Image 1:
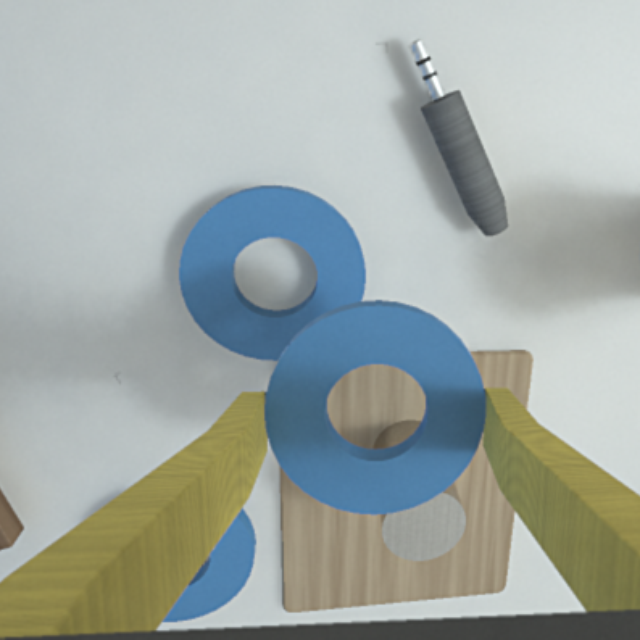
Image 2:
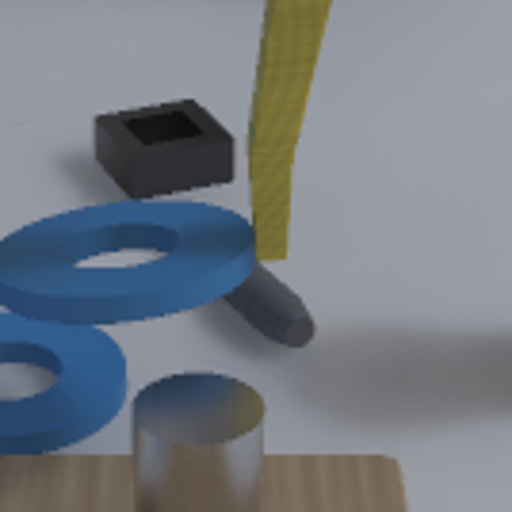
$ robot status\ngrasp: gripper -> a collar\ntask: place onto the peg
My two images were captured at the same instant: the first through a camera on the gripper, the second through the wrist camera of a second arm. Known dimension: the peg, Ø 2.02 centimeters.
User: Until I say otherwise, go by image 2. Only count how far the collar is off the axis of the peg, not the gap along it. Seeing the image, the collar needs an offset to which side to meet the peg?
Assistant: The right

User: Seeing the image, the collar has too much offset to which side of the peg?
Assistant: The left

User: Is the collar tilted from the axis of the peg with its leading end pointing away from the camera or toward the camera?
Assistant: Toward

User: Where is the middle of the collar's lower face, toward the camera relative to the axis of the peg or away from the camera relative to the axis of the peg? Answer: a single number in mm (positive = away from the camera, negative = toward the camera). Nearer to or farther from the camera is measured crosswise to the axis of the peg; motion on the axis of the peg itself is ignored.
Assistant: 36.2

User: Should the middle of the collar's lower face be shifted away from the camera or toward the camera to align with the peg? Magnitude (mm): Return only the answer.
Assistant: Toward, 36.2 mm

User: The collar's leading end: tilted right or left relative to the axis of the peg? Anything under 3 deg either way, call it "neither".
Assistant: Right

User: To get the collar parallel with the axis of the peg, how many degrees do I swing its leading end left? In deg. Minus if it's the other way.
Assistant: 5
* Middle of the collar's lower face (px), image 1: x=376, y=403
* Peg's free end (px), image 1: x=424, y=526
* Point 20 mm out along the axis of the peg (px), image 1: x=441, y=600
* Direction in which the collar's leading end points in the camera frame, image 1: [-0.07, -0.16, 0.99]
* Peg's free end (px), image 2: x=197, y=407
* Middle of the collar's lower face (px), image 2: x=122, y=272
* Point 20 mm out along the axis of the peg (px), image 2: x=198, y=290
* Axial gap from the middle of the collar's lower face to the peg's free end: 3.6 mm
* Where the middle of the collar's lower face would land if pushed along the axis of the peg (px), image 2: x=122, y=291
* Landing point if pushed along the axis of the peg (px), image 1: x=375, y=394

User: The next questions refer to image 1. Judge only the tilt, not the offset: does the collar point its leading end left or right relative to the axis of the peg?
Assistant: Right

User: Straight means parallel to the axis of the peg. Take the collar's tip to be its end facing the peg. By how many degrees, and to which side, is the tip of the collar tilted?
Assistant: 4° to the right

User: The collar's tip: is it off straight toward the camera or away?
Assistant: Away, by 8°.

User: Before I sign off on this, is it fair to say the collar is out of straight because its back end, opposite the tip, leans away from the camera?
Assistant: No
